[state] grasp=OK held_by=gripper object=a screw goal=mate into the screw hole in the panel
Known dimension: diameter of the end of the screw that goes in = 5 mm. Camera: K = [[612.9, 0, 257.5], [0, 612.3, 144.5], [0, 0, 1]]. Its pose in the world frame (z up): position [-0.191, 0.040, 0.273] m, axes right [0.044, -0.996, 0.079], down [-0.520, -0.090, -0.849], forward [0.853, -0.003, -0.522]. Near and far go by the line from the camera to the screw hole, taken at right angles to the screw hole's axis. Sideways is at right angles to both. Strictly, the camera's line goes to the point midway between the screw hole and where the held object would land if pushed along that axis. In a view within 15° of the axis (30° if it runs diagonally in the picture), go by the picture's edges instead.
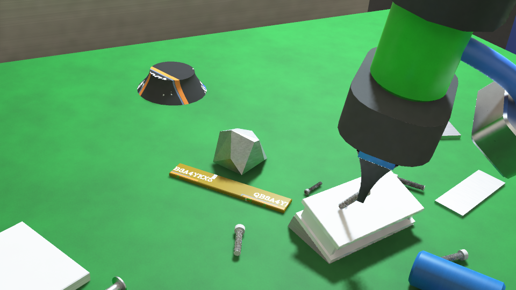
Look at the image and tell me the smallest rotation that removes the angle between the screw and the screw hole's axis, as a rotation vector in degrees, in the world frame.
[-19, 7, -3]
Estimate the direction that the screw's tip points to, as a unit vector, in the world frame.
[0.32, 0.50, -0.80]
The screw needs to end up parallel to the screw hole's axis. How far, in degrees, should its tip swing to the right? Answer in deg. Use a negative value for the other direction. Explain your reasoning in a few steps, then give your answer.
Tip at [340, 206]
10 mm back along its center line: [349, 200]
If it were straight, that would be at [345, 198]
The difference has a component of 5.0 px to the right
At about 1.42 px/mm, that's 5.0 / 1.42 = 3.5 mm
Its back end leans asin(3.5 / 10) = 20° that way, so its tip points to the left
=> 20
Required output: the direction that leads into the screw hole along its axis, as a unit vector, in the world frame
[0.23, 0.18, -0.95]
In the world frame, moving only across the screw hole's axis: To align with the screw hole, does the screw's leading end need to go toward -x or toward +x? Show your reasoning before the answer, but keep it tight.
Move to the right ≈ 1.8 mm, along [-0.36, -0.90, -0.26]
Move further from the camera ≈ 3.2 mm, along [0.90, -0.40, 0.14]
x: 1.8 × -0.36 + 3.2 × 0.9 = 2.2 mm
=> +x
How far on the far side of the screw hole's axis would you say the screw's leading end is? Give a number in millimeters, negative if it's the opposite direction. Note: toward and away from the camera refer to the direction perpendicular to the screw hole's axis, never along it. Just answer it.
-3.2
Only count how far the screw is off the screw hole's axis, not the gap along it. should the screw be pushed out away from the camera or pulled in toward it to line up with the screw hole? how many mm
pushed out away from the camera, 3.2 mm
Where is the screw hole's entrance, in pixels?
[343, 206]
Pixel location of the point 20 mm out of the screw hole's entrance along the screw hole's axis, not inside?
[353, 189]
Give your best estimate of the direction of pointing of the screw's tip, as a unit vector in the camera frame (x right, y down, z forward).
[-0.55, 0.47, 0.69]
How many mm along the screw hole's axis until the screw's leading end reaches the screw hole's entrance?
2.0 mm
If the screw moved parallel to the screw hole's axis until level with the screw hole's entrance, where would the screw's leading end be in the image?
[339, 208]
